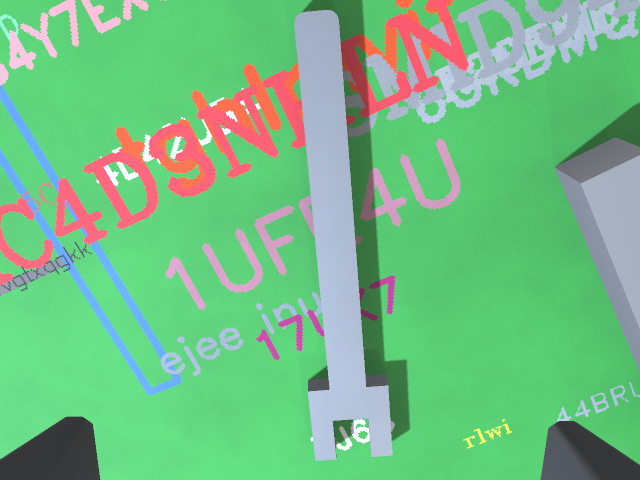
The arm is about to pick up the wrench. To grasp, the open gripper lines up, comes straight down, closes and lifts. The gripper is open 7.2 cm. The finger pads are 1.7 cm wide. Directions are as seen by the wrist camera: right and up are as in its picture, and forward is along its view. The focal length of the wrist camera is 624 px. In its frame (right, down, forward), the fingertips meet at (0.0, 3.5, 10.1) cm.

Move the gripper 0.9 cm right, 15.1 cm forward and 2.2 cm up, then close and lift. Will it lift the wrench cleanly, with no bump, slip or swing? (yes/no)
yes

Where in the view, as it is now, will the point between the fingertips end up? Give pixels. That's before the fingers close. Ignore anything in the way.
(343, 273)

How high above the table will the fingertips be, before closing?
0.2 cm

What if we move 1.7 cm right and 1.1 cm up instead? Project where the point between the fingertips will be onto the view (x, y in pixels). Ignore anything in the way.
(425, 390)

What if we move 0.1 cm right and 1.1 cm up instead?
(324, 389)

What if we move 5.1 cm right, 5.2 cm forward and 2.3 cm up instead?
(528, 292)
